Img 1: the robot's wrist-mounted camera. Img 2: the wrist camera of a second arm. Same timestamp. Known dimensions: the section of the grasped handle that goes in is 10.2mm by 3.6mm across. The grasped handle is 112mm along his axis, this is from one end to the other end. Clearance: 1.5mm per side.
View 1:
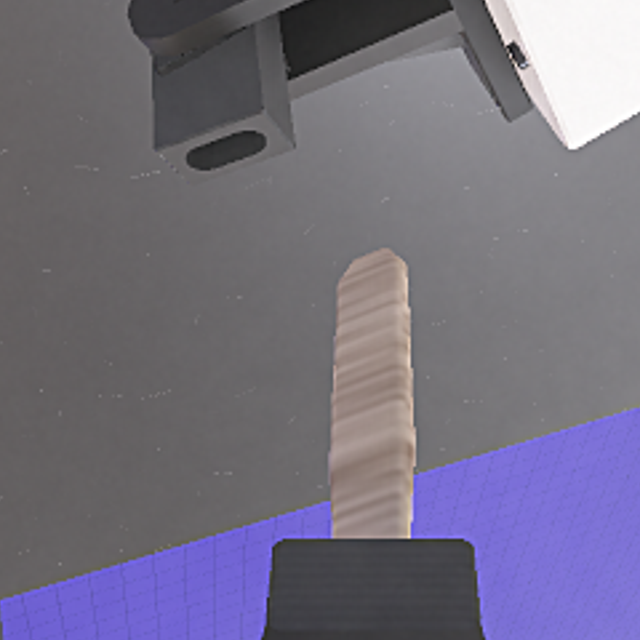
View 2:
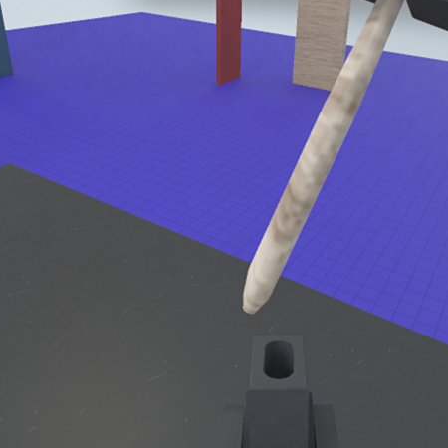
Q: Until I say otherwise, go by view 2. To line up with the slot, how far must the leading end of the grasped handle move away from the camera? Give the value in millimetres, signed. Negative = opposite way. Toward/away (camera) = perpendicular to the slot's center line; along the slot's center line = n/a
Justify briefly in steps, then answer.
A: View 2: leading end at (249,303), slot at (278,358)
View 1: leading end at (372,259), slot at (226,150)
Let g be the gap along the axis, d the offset away from view 2's camera, and s the offset to the right in view 2
s ≈ -5.6 mm
In view 2 it looks 8.6 mm out along the axis: 0.82 g + 0.57 d + 0.02 s = 8.6
In view 1 it looks 19.0 mm across the axis (right is positive): -0.9 d - 0.44 s = 19.0
Solving: g = 23.4 mm, d = -18.4 mm
Answer: +18.4
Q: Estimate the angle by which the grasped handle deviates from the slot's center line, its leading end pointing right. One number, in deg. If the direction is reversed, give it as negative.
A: -24
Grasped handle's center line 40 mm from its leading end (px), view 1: (371,491)
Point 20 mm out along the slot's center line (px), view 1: (235,263)
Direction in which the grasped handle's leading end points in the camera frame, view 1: [0.00, -0.45, 0.89]
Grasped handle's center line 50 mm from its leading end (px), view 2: (379,22)
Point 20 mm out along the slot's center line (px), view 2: (278,272)
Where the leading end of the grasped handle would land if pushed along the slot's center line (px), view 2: (250,424)
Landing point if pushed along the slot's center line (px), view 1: (348,127)
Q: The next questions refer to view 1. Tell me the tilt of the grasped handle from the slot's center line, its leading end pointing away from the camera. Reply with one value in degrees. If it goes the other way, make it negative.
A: +23
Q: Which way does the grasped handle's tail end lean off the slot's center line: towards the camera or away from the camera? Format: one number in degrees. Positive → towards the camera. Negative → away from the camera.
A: +23
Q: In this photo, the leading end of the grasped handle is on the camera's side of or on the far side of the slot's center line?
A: Camera's side
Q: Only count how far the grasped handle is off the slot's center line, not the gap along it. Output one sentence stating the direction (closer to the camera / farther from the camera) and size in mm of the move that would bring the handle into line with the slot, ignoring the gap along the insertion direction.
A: Move it 1.7 mm farther from the camera.
